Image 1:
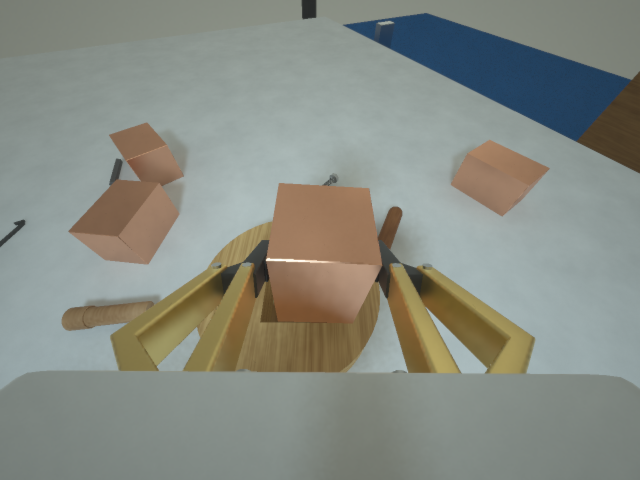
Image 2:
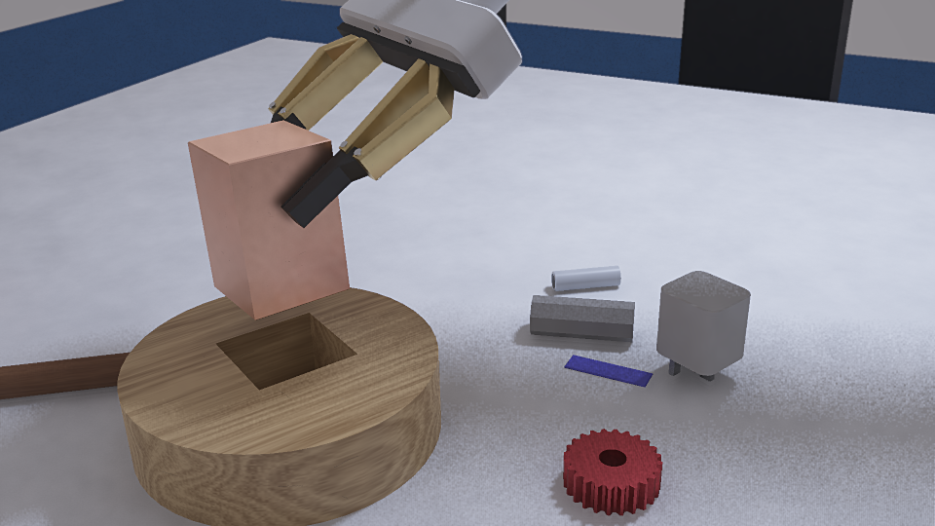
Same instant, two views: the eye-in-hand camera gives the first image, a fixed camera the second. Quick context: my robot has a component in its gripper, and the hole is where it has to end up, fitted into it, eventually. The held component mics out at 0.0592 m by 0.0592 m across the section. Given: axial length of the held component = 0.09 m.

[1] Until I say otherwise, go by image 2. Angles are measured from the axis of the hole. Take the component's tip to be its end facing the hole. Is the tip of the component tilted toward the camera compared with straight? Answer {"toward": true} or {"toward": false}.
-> {"toward": true}
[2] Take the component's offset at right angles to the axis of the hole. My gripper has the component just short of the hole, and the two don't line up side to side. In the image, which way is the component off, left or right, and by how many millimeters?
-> Right, 1.5 mm
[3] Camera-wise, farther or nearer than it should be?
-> Farther
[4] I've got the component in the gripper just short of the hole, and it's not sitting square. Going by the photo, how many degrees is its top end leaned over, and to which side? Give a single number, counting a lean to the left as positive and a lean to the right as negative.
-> 2°
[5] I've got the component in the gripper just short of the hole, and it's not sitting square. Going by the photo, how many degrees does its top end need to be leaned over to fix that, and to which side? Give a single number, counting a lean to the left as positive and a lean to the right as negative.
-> -2°
